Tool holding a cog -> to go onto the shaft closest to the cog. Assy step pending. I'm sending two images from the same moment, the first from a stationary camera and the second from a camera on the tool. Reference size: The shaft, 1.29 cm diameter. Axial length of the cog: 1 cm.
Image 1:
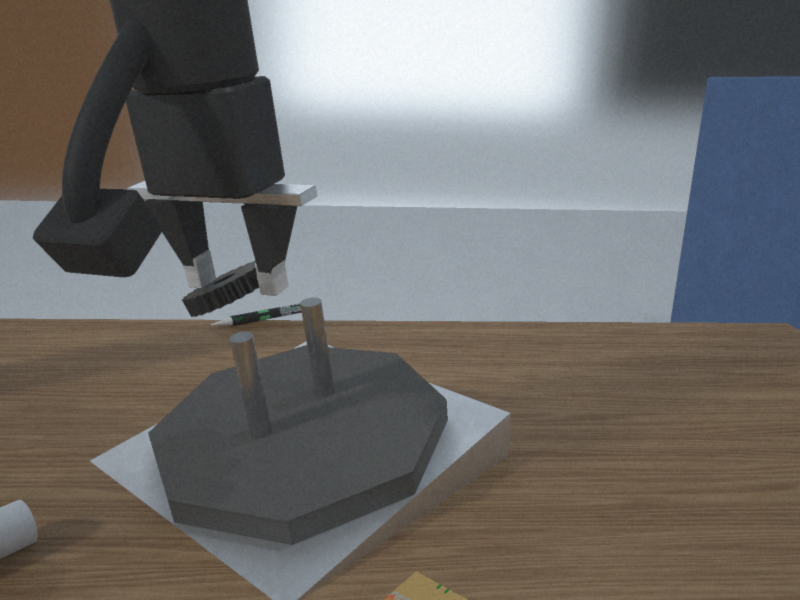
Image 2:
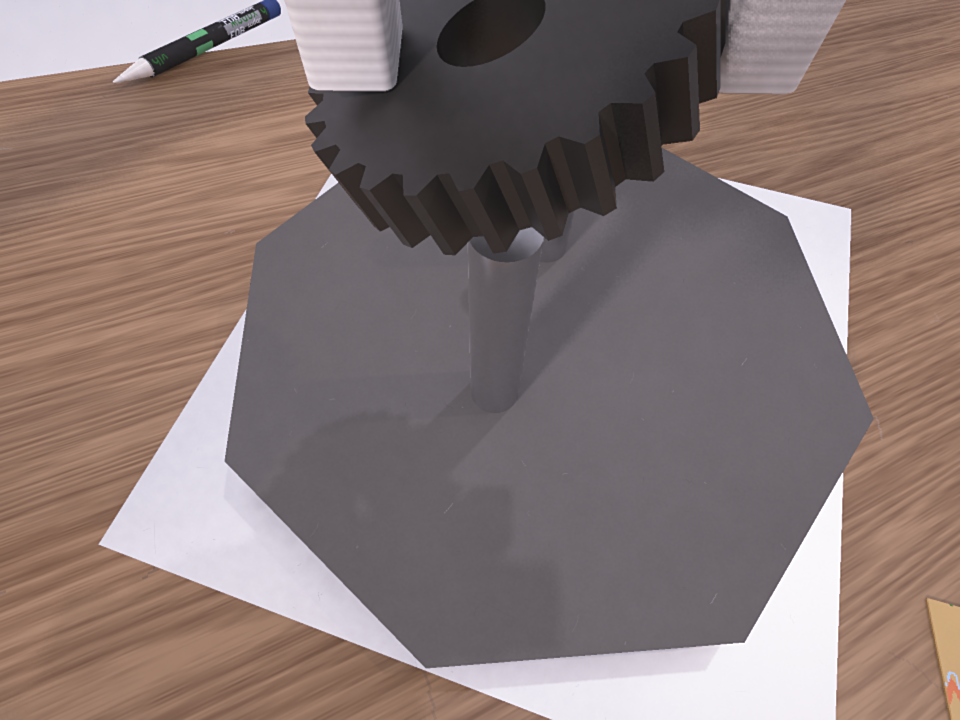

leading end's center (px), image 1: (232, 295)
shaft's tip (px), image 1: (241, 337)
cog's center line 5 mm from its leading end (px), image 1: (228, 286)
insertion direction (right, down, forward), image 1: [0.08, 0.90, 0.42]
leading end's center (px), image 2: (515, 97)
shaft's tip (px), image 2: (505, 231)
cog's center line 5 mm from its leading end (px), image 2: (503, 63)
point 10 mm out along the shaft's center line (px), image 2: (508, 187)
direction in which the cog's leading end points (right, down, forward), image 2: [0.35, 0.45, 0.82]
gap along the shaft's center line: 25.5 mm
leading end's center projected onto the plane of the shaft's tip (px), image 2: (506, 231)
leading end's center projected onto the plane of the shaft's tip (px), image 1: (241, 336)
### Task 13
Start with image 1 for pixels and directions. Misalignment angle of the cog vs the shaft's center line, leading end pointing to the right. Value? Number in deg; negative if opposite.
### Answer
16
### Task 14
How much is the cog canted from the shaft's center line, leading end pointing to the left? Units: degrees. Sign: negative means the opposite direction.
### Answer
-16
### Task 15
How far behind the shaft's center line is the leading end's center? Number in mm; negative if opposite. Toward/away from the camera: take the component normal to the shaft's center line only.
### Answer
0.0
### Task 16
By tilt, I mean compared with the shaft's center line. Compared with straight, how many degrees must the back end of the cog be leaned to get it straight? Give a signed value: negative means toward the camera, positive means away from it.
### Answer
-14°
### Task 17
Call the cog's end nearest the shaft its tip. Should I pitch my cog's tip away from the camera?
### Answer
Yes.
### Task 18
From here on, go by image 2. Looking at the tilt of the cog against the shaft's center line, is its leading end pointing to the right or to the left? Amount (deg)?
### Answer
right, 21°
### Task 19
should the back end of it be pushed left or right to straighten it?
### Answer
right
